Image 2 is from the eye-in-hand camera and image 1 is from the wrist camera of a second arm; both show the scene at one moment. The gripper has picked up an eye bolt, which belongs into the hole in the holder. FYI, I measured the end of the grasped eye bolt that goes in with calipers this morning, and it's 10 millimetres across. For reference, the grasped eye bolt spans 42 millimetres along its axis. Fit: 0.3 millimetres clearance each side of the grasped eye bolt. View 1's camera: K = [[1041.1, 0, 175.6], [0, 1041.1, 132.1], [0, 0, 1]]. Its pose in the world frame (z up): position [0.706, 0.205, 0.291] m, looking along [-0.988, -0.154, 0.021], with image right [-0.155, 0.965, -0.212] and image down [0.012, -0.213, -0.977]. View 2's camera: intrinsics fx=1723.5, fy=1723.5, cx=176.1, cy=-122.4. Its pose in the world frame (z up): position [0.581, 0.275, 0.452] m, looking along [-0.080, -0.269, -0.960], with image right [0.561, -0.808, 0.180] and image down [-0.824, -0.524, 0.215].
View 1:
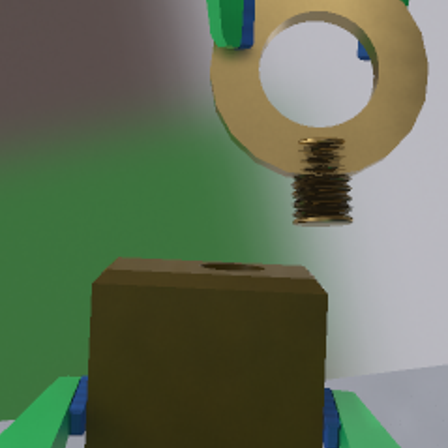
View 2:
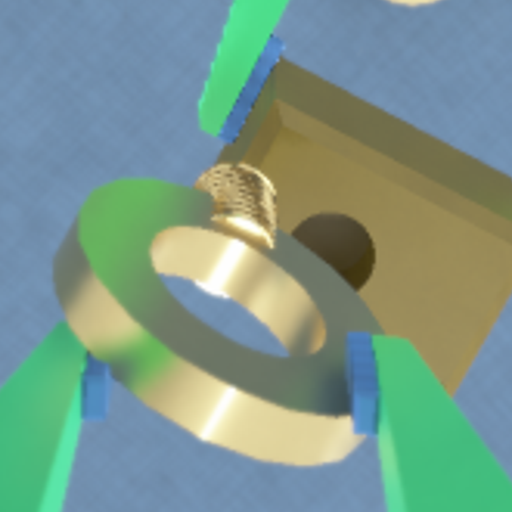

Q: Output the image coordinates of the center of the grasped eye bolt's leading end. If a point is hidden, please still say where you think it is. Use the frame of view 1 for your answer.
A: (322, 224)

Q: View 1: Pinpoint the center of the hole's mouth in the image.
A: (232, 267)

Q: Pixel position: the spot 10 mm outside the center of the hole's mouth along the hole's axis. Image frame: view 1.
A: (235, 205)

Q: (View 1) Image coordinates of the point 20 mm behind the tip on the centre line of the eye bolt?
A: (318, 101)

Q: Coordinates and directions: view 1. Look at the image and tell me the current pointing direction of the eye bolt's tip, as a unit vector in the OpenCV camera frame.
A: [0.01, 0.98, -0.17]

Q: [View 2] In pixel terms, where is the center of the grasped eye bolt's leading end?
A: (233, 200)

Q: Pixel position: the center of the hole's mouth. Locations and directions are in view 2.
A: (330, 256)

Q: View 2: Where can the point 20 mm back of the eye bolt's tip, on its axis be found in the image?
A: (226, 289)

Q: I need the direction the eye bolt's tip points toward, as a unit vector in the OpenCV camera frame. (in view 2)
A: [0.07, -0.27, 0.96]

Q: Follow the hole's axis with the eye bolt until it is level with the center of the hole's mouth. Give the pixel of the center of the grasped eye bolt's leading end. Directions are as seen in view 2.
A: (234, 180)

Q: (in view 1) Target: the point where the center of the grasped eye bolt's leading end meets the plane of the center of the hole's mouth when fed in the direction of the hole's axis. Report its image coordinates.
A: (320, 273)

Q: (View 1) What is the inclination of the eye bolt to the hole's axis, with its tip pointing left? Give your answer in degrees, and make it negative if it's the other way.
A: -4.0

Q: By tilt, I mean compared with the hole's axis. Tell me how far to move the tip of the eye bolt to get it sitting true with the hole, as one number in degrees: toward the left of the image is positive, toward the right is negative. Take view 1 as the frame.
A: 4.0°

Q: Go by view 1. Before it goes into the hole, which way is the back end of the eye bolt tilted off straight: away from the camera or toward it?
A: The back end is tilted 8.6° away from the camera.

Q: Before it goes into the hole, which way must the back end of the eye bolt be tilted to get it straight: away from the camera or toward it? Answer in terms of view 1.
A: The back end must be tilted 8.6° toward the camera.

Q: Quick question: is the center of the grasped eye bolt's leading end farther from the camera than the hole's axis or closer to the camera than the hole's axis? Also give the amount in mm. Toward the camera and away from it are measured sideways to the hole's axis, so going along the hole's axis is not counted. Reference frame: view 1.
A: 1.8 mm closer

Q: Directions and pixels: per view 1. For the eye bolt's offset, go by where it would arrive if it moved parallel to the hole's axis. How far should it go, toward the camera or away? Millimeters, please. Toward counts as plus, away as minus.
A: -1.8 mm

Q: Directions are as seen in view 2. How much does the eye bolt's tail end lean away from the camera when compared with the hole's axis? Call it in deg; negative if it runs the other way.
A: +9.4

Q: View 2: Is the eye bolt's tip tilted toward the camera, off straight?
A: Yes.

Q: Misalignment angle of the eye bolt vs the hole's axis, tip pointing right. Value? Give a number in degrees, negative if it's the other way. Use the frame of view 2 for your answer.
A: +1.4

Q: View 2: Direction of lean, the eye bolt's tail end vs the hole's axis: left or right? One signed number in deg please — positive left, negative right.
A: +1.4
